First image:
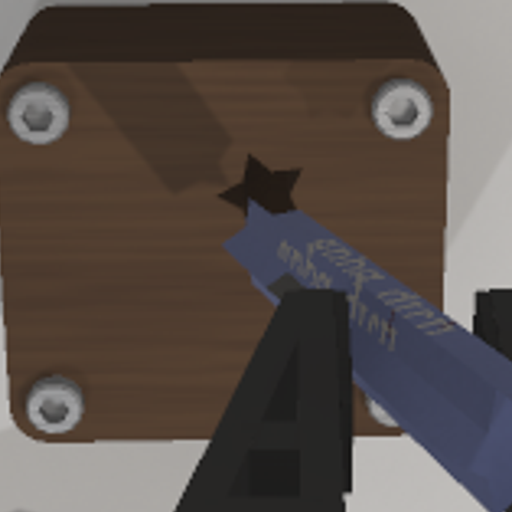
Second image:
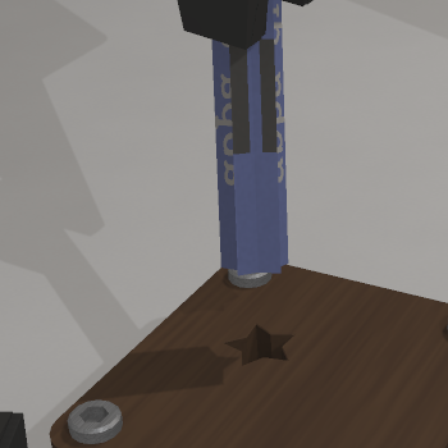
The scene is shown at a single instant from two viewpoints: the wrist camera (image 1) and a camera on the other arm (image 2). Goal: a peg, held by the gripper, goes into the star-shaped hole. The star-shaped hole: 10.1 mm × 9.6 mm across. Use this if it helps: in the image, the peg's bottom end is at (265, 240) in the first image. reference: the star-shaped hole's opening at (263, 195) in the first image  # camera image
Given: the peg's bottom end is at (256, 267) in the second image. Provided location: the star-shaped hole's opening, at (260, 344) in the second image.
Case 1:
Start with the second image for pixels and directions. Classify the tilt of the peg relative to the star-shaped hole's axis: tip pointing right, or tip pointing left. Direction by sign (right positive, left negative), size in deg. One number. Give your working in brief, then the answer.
Tip at (256, 267)
20 mm back along its center line: (251, 118)
If it were straight, that would be at (248, 130)
The difference has a component of 3.4 px right
At about 7.86 px/mm, that's 3.4 / 7.86 = 0.4 mm
Its rear end leans asin(0.4 / 20) = 1° that way, so its tip points left
Final answer: -1

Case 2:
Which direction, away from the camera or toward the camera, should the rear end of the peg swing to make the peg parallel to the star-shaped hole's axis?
toward
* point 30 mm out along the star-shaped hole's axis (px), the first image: (270, 314)
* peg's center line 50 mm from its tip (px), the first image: (470, 412)
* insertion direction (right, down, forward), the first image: [-0.04, -0.30, 0.95]
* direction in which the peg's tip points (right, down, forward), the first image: [-0.31, -0.15, 0.94]
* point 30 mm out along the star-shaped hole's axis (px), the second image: (249, 149)
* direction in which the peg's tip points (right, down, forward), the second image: [0.02, 0.97, 0.22]
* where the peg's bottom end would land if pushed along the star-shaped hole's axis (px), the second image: (260, 345)
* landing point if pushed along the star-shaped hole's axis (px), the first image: (262, 195)
